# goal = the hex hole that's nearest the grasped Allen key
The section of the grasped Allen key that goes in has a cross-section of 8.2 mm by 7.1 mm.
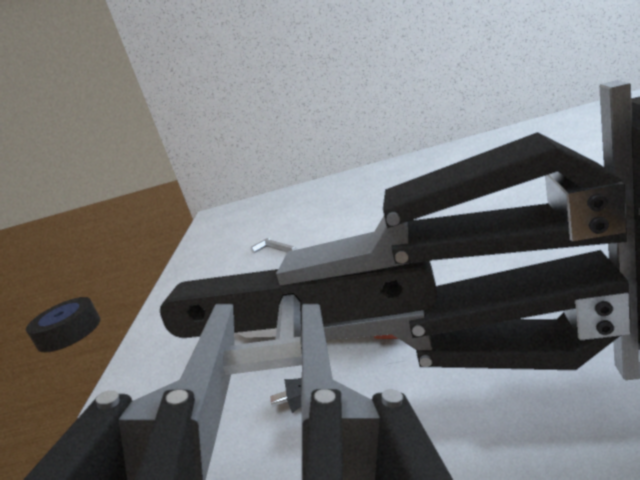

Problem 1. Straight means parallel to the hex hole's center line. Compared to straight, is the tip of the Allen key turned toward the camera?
No
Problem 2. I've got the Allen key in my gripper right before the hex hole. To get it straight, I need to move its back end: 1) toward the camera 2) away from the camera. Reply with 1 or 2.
2
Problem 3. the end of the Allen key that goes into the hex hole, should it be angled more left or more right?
right
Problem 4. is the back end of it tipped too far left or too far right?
right
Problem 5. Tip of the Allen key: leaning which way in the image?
Left
